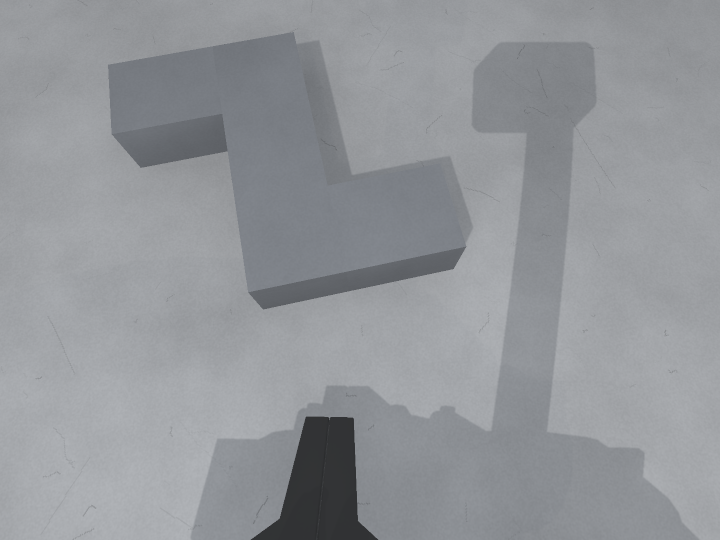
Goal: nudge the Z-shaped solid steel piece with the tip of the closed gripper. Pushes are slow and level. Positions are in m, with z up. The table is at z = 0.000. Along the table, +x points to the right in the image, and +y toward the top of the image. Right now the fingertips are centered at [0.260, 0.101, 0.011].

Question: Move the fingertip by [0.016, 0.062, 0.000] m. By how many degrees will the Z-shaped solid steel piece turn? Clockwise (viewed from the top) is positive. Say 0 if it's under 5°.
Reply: -12

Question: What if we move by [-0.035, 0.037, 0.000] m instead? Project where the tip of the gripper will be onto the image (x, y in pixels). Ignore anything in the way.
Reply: [223, 307]
